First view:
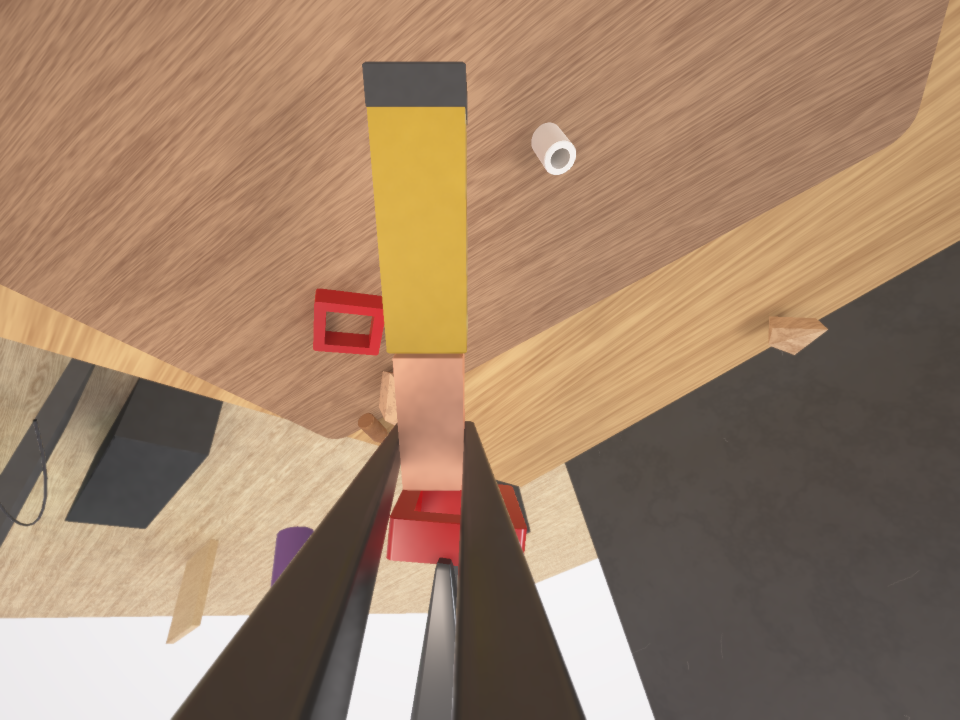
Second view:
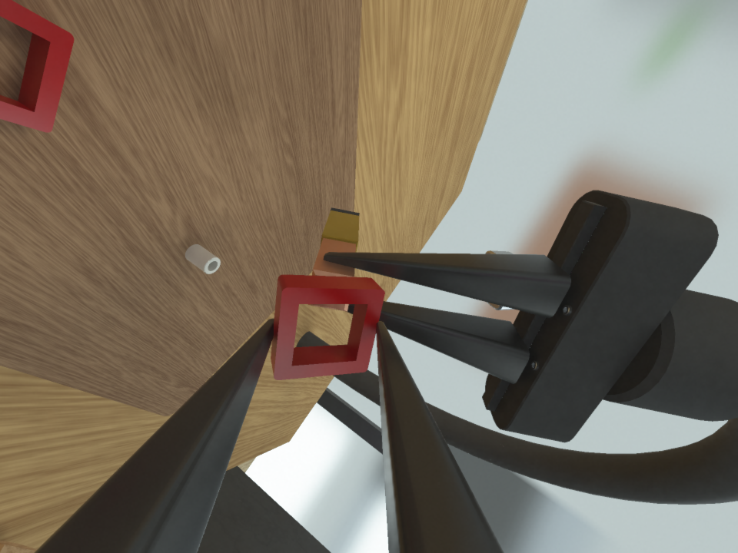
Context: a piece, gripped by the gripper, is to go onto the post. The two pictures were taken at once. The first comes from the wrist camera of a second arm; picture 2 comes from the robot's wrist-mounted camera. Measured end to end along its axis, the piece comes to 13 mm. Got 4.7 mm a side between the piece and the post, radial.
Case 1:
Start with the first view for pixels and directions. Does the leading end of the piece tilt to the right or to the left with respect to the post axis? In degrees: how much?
Right, 7 degrees

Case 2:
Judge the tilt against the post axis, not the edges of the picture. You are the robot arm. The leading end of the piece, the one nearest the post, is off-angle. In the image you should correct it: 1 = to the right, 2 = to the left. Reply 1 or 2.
2

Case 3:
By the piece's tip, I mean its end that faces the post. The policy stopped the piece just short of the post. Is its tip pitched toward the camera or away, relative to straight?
Its tip is pitched away from the camera.

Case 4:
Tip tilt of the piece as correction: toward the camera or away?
As correction, the tip should be tilted 19° toward the camera.

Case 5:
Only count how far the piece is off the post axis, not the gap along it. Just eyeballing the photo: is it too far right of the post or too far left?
It's too far right.

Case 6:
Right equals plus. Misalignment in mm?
8.1 mm

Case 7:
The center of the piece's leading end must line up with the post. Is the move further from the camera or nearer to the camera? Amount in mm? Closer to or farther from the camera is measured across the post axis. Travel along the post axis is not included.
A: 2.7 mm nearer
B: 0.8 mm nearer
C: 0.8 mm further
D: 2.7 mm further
B

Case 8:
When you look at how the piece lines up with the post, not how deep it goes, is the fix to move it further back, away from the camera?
No

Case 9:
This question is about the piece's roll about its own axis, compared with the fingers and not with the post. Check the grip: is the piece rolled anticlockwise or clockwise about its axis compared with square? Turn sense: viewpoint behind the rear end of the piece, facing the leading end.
Clockwise
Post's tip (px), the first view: (436, 475)
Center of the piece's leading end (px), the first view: (459, 499)
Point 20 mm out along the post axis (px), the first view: (437, 521)
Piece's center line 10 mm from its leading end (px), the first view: (457, 526)
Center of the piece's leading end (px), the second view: (322, 319)
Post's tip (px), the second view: (330, 292)
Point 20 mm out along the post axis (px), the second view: (326, 315)
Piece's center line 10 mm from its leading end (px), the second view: (328, 330)
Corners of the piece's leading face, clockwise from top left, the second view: (278, 273), (374, 277), (357, 355), (270, 361)
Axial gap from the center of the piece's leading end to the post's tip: 11.2 mm
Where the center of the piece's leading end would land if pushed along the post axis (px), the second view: (324, 306)
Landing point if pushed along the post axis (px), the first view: (459, 473)

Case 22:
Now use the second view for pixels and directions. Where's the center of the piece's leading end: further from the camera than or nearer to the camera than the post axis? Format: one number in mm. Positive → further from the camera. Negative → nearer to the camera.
8.1
